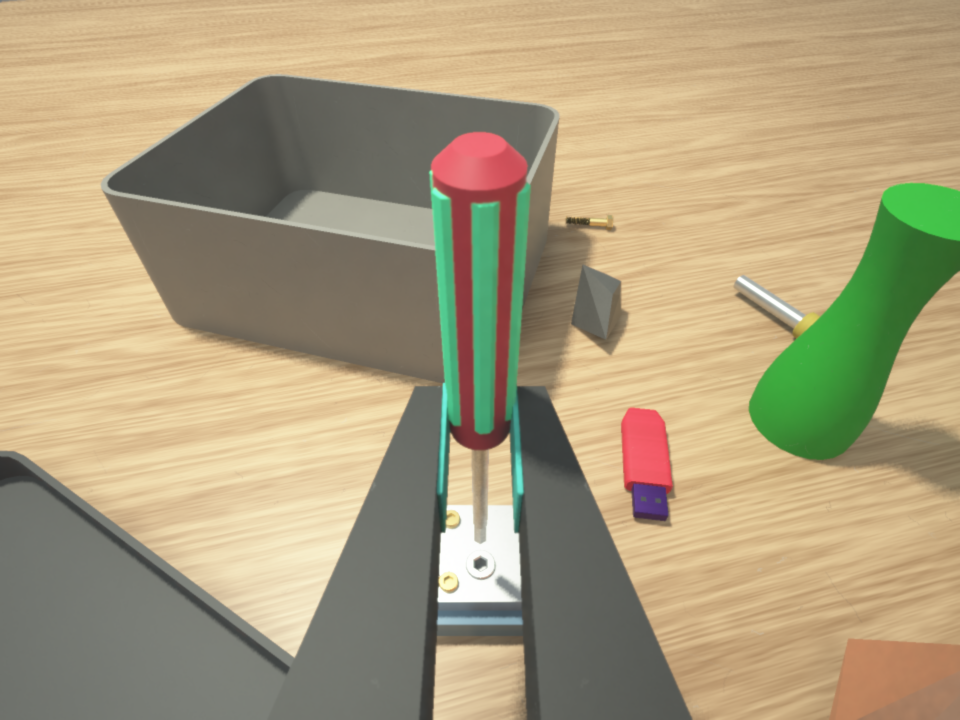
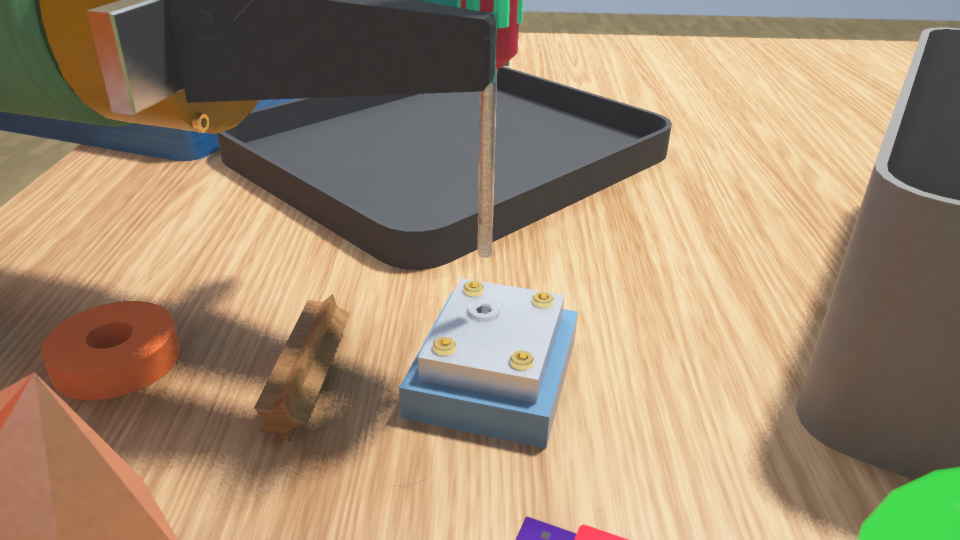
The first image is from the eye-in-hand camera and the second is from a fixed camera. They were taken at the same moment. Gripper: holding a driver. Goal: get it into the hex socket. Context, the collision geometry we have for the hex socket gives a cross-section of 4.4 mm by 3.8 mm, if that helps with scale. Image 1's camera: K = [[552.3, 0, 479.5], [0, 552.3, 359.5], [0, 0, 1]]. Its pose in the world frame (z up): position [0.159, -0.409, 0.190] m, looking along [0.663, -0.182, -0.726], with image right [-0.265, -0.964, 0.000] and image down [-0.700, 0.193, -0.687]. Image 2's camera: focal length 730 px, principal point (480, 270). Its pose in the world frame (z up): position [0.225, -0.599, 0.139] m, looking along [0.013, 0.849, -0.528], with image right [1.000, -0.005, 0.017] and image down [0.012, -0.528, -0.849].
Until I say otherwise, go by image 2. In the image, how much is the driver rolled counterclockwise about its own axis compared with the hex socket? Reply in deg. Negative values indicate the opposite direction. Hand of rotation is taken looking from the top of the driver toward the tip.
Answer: 0
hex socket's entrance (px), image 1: (480, 563)
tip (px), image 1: (480, 538)
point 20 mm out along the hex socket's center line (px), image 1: (480, 534)
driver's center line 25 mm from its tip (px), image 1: (480, 494)
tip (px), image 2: (484, 254)
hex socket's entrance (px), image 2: (483, 308)
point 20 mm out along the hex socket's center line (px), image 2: (485, 247)
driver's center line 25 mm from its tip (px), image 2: (486, 169)
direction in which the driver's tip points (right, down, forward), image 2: [-0.02, 0.85, 0.53]
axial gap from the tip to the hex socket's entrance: 17.7 mm
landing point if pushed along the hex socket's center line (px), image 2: (483, 308)
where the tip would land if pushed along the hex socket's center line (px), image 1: (480, 563)
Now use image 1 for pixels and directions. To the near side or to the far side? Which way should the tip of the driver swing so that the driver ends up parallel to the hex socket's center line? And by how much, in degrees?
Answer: 0°
